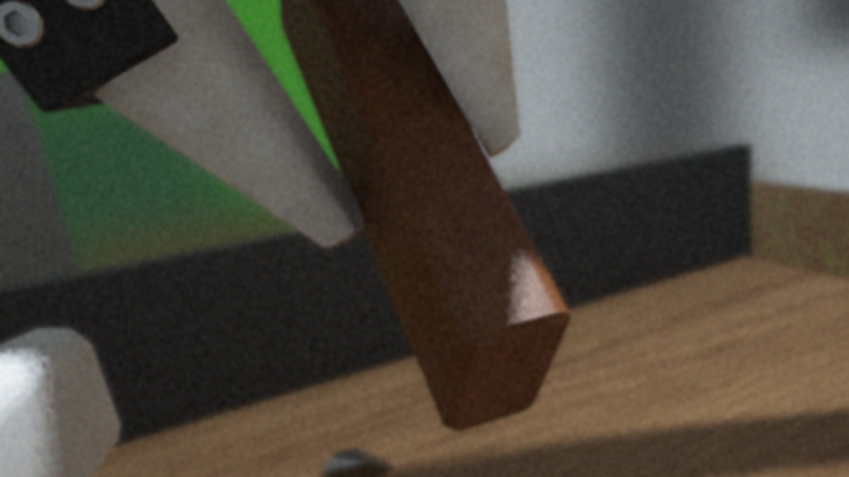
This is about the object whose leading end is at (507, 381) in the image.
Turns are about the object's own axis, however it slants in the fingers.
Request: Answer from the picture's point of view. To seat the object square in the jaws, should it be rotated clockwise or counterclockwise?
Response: counterclockwise

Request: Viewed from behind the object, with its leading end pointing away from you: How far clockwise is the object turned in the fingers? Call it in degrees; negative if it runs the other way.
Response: -31

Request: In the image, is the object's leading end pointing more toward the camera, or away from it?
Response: toward

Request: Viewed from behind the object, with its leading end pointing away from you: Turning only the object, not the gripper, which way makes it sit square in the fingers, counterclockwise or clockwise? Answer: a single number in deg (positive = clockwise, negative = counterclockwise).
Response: 31
